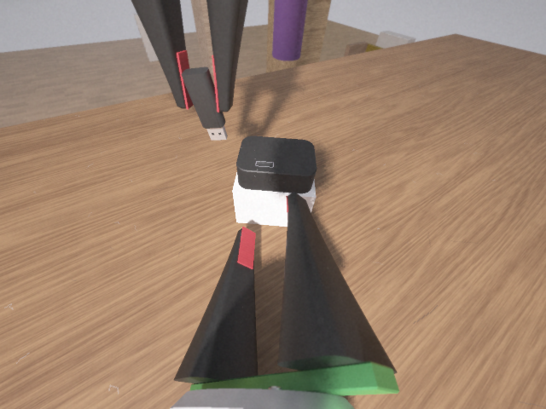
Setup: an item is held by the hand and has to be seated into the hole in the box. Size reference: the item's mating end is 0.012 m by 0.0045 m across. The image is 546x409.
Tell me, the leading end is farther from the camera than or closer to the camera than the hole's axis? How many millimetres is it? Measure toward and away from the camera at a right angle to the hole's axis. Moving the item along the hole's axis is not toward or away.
Farther, 18.9 mm
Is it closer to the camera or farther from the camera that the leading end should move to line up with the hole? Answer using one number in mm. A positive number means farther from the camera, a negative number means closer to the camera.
-18.9
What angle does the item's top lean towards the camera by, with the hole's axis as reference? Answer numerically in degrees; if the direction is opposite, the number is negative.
+1.9
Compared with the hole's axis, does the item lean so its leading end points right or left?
Right
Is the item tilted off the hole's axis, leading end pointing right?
Yes
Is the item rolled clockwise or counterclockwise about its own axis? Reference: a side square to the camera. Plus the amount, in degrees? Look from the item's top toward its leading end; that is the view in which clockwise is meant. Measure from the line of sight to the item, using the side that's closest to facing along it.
Clockwise, 25.6 deg
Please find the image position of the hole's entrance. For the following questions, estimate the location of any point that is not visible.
(264, 164)
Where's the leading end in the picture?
(219, 138)
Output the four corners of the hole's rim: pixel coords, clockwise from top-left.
(256, 161), (273, 162), (272, 167), (255, 165)
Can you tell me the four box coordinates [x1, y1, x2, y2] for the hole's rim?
[255, 161, 273, 167]
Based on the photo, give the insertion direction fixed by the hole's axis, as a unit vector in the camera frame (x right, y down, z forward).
[-0.03, 0.66, 0.75]
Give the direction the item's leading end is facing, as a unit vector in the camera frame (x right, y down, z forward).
[0.13, 0.61, 0.78]
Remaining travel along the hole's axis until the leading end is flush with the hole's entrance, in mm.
11.2 mm
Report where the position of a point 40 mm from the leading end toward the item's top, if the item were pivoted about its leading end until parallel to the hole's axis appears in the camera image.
(210, 82)
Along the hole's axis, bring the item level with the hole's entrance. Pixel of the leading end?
(221, 150)
